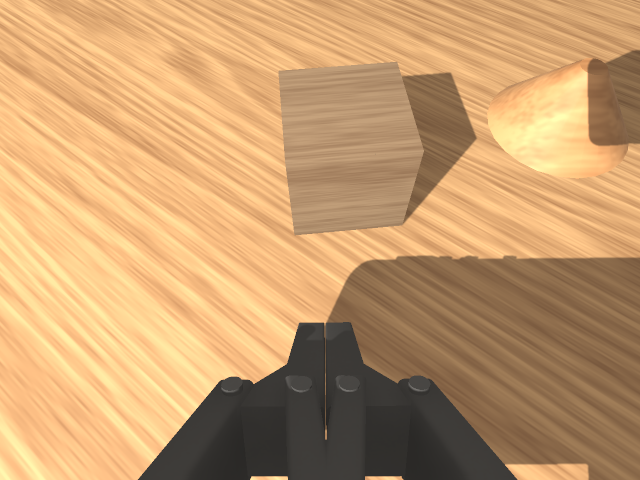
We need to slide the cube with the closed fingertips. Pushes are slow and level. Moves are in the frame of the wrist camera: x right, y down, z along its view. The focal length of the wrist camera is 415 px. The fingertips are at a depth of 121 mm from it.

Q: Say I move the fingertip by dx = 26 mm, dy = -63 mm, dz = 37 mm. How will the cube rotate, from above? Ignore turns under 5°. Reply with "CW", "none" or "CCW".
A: CCW
